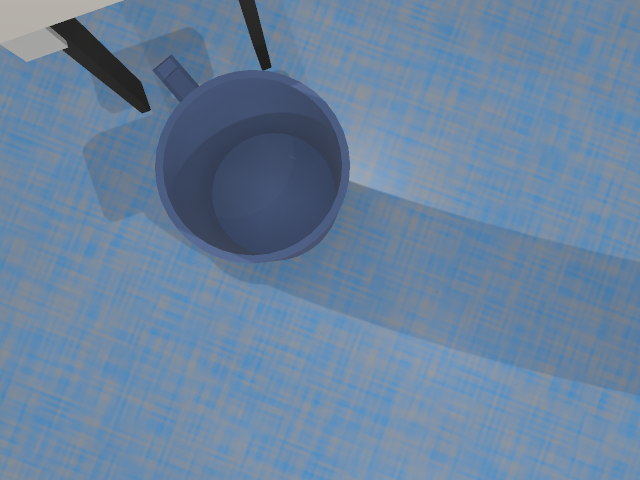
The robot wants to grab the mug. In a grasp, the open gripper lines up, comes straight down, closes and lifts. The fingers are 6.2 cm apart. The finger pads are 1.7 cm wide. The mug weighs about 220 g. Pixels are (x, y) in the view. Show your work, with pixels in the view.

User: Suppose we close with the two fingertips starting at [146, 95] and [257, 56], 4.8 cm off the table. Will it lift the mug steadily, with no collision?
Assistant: Way in: clear.
The fingers overlap it by 2.2 cm from their tips.
Width at the pads: 1.4 cm
Once gripped, the pads press on it head-on.
Weight: about 220 g
Center of mass: [260, 177], 5.9 cm horizontally from the middle of where it's gripped
The pads can hold that.
Answer: Yes.
